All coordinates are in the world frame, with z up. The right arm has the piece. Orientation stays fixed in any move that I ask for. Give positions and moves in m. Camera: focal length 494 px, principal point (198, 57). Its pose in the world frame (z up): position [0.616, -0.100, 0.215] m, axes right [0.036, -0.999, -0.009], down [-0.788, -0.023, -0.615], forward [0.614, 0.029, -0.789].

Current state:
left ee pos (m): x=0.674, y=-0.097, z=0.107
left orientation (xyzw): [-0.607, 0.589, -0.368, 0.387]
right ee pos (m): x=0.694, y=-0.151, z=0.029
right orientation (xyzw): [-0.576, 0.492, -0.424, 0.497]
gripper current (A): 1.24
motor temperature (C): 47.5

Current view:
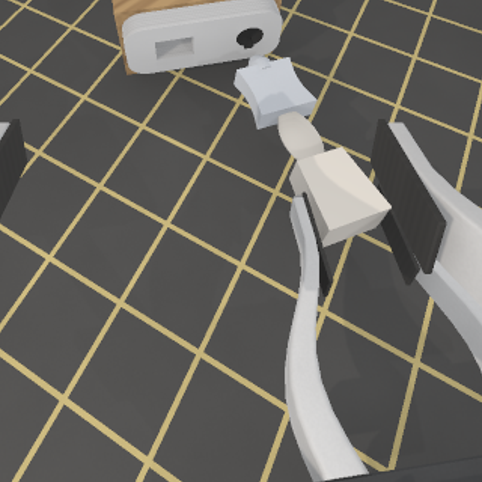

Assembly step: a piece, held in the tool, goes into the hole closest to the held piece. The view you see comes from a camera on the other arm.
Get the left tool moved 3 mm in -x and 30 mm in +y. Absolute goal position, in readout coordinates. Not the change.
x=0.671, y=-0.067, z=0.107
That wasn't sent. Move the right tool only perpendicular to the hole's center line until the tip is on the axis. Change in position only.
x=0.000, y=0.000, z=0.003
